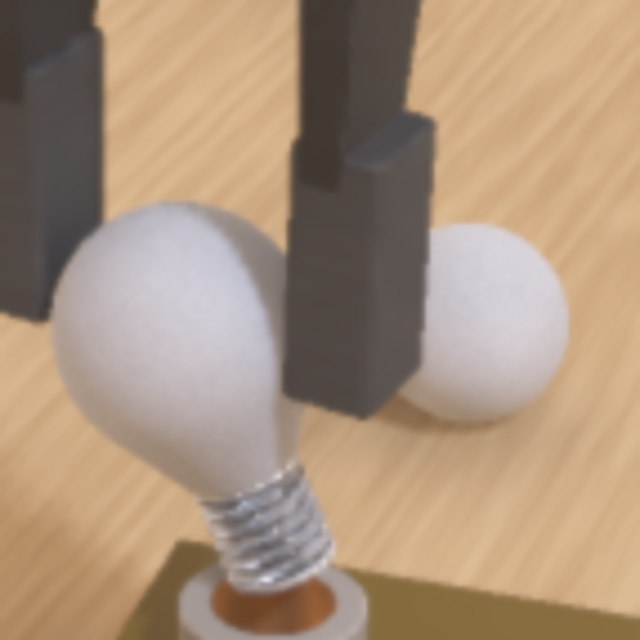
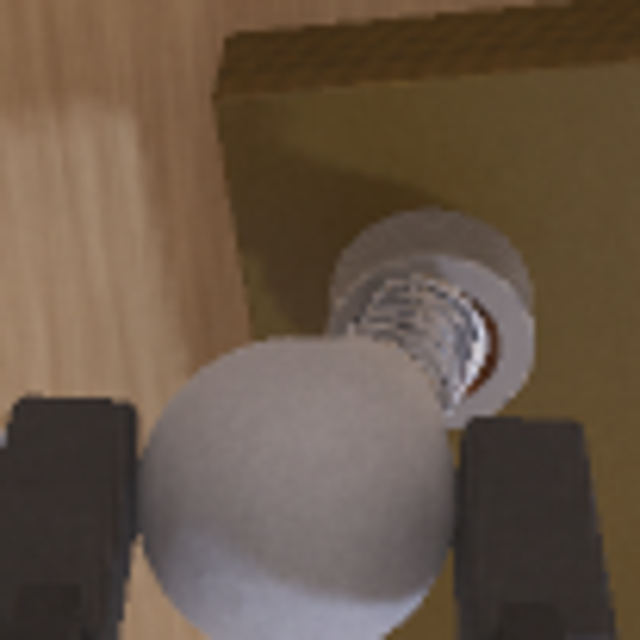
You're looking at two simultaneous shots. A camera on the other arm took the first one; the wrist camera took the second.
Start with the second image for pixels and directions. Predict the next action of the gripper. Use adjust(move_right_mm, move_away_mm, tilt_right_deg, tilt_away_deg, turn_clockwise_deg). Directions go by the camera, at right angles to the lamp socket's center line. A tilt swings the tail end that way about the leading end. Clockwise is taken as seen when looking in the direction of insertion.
adjust(0.0, 3.4, 23, -1, 0)
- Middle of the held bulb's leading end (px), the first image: [285, 567]
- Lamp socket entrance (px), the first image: [273, 601]
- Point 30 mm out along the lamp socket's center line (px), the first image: [273, 343]
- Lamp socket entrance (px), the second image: [430, 347]
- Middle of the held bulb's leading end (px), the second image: [430, 329]
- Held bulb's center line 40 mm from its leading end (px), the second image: [222, 593]
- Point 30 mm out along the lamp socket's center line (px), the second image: [429, 546]
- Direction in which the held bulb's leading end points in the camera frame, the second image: [0.38, -0.47, 0.79]
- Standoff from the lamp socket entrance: 2 mm
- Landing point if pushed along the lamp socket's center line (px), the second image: [430, 316]
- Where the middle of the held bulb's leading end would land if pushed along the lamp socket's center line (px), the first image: [285, 585]
